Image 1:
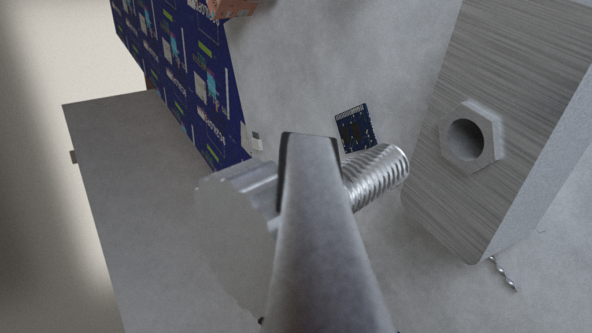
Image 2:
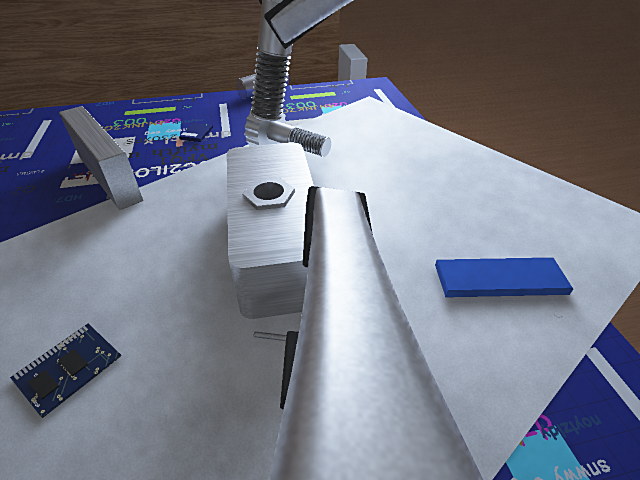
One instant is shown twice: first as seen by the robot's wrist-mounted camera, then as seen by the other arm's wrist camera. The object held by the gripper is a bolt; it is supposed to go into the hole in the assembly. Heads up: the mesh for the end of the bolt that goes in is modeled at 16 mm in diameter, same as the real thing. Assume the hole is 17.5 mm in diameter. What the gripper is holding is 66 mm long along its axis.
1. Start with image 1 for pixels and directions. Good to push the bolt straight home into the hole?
Not yet. Tilt the bolt's tail end 7° toward the top of the picture and 11° further from the camera, pivoting on its leading end. Shift the bolt 1 mm toward the bottom of the picture and 5 mm further from the camera. Then push it straight in.
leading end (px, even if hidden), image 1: (390, 163)
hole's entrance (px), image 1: (464, 139)
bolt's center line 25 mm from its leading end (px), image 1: (343, 189)
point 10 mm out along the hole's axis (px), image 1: (447, 145)
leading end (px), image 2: (266, 115)
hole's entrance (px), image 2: (268, 190)
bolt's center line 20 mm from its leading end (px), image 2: (271, 74)
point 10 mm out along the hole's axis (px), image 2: (267, 176)
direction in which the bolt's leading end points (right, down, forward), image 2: [-0.20, 0.79, 0.58]
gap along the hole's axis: 43 mm
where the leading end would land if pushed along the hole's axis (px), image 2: (272, 186)
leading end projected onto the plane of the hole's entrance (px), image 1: (473, 135)
